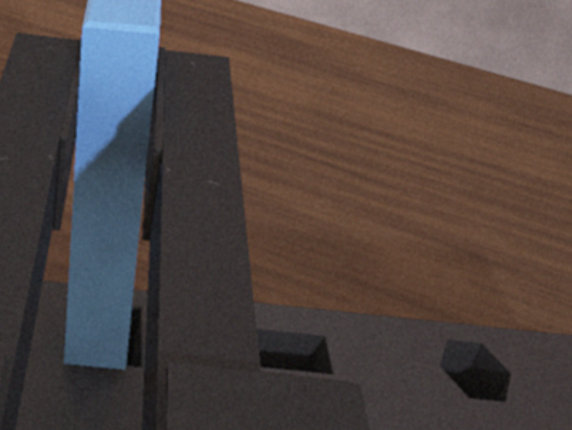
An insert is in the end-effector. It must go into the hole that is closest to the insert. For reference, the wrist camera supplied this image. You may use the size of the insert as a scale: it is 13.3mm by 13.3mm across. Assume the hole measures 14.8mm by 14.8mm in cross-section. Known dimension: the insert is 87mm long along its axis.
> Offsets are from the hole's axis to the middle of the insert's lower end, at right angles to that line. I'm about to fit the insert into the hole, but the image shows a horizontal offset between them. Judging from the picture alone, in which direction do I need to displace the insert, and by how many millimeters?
Right, 2.3 mm.
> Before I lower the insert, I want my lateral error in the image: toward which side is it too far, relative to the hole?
The left.
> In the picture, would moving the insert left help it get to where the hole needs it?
No
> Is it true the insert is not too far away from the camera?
Yes
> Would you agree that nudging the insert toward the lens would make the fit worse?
Yes
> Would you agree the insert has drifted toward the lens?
Yes
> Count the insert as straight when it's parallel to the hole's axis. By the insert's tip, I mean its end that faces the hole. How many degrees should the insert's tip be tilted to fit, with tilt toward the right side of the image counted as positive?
-3°
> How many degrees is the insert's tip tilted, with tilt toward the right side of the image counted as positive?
3°
